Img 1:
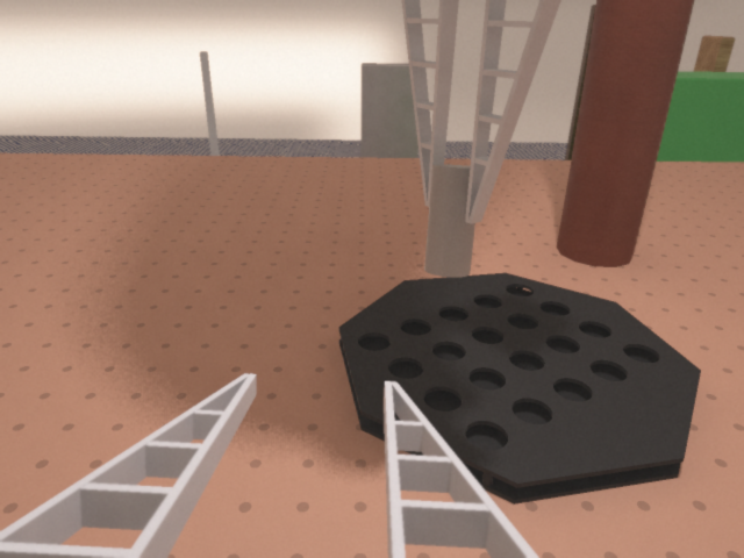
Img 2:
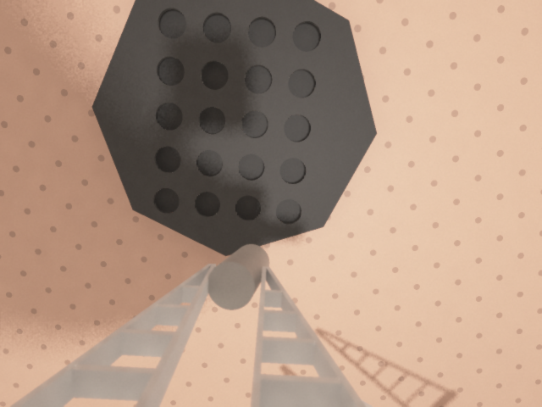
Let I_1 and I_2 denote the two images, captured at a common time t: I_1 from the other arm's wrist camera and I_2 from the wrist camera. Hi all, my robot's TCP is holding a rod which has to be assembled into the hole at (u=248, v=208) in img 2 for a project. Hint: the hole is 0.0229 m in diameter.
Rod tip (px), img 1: [447, 271]
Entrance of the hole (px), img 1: [442, 398]
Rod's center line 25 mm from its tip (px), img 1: [451, 220]
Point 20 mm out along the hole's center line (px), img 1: [445, 370]
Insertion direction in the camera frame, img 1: [-0.02, 0.90, 0.44]
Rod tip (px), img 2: [251, 262]
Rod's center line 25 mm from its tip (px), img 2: [242, 272]
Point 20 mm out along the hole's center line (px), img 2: [246, 212]
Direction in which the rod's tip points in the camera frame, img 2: [0.13, -0.03, 0.99]
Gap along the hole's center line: 92 mm
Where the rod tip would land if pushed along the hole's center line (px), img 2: [258, 225]
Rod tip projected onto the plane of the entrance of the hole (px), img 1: [434, 417]
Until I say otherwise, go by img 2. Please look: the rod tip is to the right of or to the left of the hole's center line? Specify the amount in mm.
9 mm right
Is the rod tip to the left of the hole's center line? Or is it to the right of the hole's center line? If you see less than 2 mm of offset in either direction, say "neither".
Right
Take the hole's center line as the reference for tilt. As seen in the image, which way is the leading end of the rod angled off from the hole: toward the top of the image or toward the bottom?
bottom
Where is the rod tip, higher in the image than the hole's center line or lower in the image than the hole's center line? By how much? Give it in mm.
16 mm lower
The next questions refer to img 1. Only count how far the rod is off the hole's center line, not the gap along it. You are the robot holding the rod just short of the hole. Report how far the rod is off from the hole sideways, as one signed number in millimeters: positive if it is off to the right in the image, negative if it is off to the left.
-4 mm
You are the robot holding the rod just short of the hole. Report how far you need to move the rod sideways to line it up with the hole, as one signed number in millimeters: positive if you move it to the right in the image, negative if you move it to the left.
+4 mm
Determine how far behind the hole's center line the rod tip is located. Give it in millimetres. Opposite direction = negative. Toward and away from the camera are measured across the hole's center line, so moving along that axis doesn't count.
-18
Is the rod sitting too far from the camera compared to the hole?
No
